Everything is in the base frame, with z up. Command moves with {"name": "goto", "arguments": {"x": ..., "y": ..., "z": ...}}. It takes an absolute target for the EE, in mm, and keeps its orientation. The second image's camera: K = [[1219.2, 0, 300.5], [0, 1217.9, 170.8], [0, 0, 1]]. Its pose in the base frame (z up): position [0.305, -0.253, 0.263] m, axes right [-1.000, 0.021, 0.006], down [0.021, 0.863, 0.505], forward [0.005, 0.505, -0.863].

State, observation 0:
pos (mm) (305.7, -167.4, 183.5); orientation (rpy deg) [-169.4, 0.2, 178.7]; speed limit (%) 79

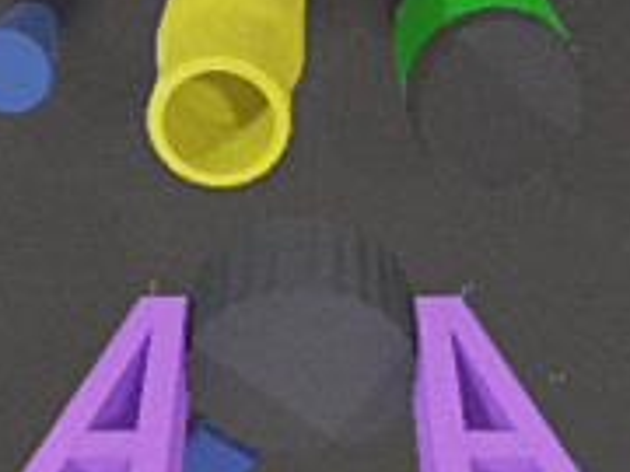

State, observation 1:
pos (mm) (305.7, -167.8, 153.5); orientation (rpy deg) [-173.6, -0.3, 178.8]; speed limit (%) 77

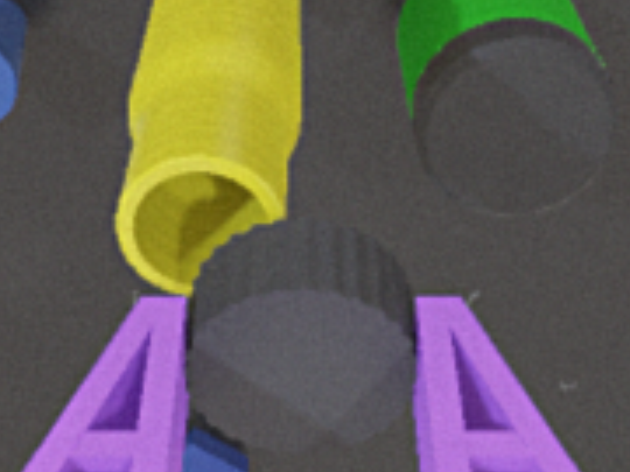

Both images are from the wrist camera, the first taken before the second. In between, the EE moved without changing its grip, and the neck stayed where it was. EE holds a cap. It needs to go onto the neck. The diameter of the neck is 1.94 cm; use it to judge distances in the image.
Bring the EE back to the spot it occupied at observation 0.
{"name": "goto", "arguments": {"x": 305.7, "y": -167.4, "z": 183.5}}

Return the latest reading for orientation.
[-173.6, -0.3, 178.8]
